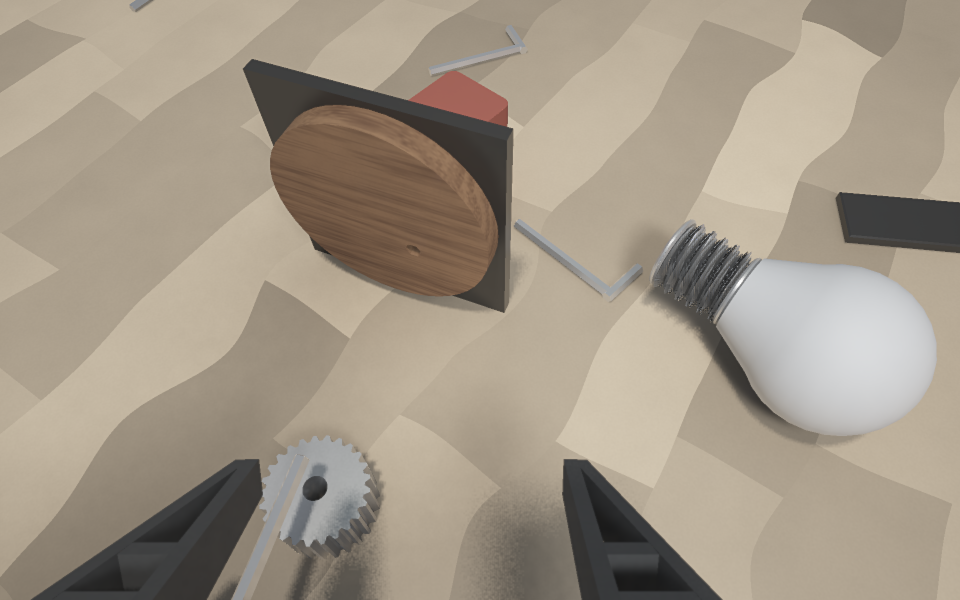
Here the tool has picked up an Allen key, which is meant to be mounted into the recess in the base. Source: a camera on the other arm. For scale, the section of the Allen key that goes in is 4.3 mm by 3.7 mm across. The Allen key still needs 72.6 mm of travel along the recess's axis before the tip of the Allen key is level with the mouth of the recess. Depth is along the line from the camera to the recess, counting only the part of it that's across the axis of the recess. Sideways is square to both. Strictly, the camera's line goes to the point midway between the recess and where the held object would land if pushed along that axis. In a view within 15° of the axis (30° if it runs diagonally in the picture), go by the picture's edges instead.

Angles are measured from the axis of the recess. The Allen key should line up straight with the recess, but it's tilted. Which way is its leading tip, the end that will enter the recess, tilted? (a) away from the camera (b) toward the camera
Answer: a
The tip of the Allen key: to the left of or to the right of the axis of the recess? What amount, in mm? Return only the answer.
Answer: 2.2 mm right
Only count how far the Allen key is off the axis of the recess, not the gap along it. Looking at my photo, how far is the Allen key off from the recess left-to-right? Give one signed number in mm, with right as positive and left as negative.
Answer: +2.2 mm
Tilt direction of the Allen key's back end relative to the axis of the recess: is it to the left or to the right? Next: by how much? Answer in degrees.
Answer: 6 deg right
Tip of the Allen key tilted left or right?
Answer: Left
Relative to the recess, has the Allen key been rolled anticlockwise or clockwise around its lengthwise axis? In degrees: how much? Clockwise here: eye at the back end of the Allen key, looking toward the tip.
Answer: Can't tell exactly from this view: somewhere between 25 deg clockwise and 4 deg anticlockwise. I'd look again from closer, or from another side.
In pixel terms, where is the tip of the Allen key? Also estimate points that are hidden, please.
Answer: (302, 457)
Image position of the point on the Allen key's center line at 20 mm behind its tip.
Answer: (270, 531)
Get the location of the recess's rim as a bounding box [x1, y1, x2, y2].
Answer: [406, 245, 419, 255]
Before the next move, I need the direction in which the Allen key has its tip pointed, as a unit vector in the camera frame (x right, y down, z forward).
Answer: [0.21, -0.76, 0.62]
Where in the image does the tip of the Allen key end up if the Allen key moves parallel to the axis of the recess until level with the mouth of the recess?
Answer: (420, 252)
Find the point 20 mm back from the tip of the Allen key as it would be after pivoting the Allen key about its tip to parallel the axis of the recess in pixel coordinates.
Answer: (260, 530)
